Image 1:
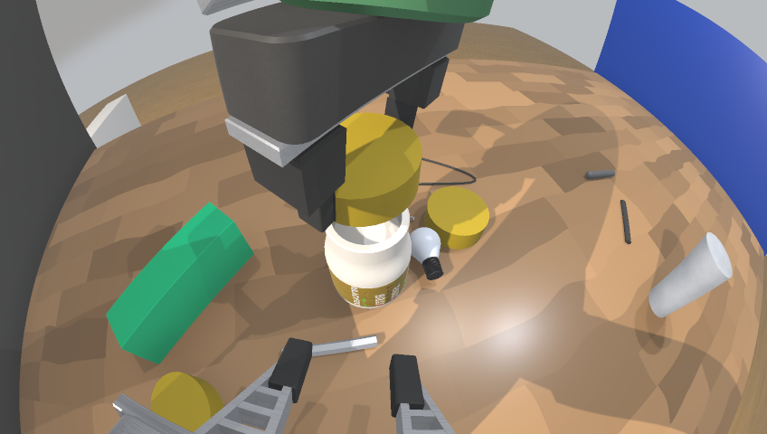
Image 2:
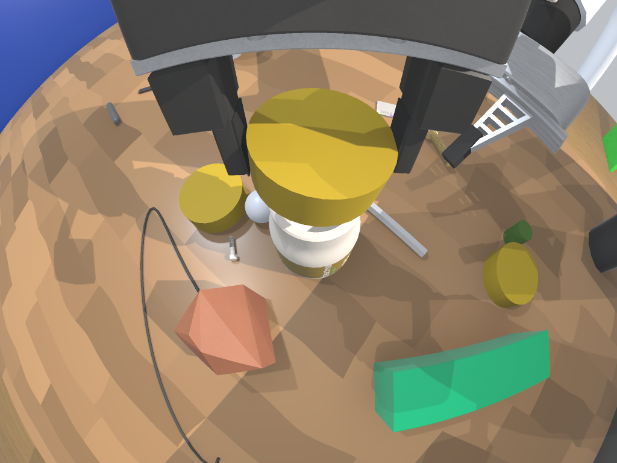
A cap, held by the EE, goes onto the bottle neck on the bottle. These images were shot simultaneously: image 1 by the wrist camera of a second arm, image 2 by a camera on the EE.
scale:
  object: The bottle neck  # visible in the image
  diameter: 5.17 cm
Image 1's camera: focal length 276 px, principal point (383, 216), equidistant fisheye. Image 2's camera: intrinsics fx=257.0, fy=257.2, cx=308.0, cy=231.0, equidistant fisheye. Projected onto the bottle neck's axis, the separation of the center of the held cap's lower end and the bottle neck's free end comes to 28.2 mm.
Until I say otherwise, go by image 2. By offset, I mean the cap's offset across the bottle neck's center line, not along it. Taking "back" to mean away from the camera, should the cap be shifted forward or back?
back
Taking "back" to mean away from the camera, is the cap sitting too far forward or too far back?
too far forward
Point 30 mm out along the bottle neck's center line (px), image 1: (364, 177)
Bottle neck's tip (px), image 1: (366, 214)
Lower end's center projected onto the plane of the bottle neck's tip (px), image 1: (364, 213)
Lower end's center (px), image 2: (317, 166)
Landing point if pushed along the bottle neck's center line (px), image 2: (315, 197)
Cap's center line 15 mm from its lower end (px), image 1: (360, 158)
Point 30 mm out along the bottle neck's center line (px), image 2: (317, 161)
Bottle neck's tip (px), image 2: (315, 195)
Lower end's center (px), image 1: (362, 179)
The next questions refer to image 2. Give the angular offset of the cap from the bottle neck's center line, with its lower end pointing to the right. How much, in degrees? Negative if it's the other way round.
-6
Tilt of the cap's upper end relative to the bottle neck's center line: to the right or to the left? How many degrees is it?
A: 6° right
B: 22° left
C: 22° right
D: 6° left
A
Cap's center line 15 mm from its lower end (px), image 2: (322, 144)
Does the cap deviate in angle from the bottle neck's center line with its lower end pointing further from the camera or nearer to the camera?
Nearer
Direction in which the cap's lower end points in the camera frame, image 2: [-0.11, 0.38, 0.92]
